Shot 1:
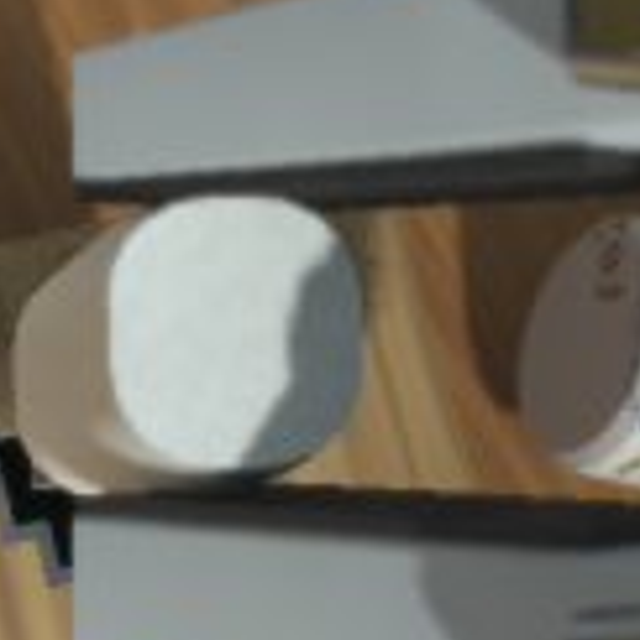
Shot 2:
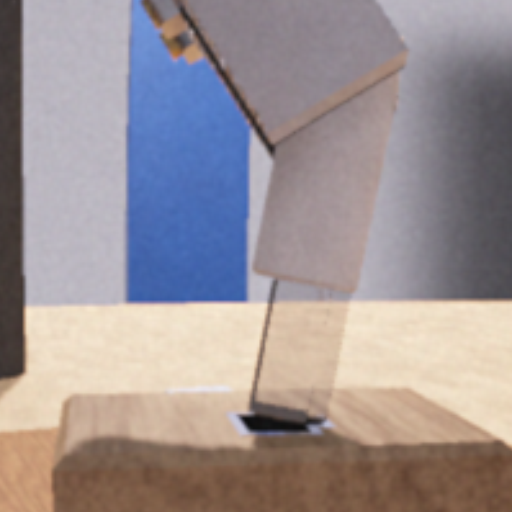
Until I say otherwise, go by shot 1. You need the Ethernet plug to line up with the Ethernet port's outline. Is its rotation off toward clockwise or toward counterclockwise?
It's off toward clockwise.
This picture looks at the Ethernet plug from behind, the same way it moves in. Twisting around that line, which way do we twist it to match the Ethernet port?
Counterclockwise.
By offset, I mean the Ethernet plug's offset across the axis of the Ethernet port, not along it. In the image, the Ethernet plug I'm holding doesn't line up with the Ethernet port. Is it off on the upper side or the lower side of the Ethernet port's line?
upper
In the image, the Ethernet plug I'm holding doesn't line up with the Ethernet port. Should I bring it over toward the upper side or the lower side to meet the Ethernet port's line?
lower
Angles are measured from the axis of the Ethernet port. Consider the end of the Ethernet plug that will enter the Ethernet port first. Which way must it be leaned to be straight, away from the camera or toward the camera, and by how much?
Toward the camera, 11°
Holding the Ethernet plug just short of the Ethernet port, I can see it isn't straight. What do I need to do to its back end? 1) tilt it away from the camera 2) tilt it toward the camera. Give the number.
1
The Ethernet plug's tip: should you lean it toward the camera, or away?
toward
